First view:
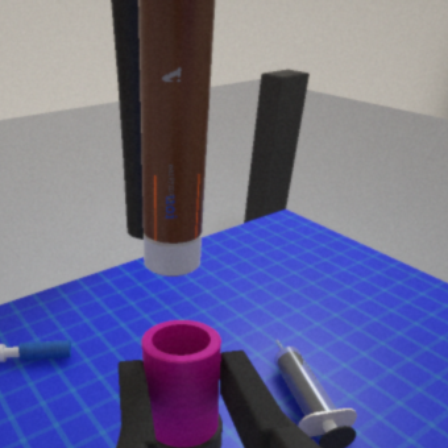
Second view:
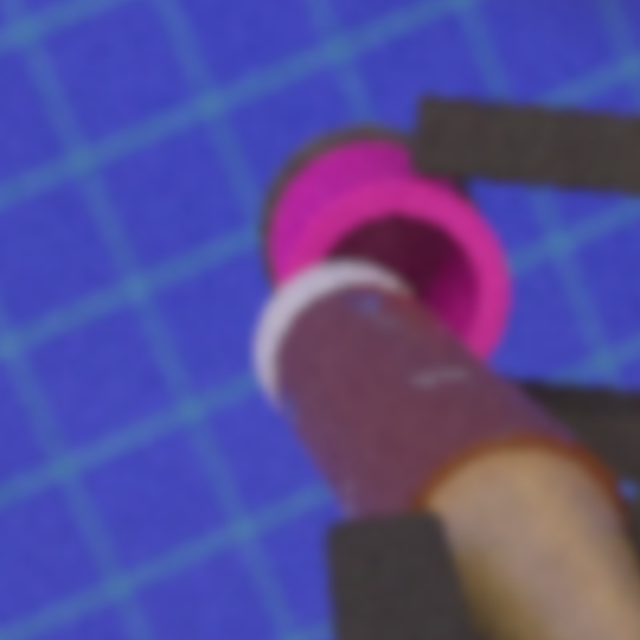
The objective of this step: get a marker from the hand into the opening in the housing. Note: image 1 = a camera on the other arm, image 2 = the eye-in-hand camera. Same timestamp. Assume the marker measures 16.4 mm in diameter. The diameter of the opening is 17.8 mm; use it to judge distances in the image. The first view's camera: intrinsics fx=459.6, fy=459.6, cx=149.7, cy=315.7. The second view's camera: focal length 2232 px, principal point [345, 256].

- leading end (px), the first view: [171, 264]
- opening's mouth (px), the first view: [181, 338]
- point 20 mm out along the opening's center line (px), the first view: [180, 278]
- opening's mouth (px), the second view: [396, 295]
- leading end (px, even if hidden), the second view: [339, 346]
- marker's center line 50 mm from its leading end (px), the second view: [456, 482]
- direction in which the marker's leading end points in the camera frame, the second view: [-0.17, -0.16, 0.97]
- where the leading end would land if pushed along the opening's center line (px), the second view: [326, 302]
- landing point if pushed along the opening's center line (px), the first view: [173, 327]

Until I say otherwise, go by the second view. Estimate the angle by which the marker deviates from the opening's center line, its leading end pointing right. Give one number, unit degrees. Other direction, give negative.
-6.1

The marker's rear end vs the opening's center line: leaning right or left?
right

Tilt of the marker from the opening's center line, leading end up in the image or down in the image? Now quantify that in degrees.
down, 0.8°

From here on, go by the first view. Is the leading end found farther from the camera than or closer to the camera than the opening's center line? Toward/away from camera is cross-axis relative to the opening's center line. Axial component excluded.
farther

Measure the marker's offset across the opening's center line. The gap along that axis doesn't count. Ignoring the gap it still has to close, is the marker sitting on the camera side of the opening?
No
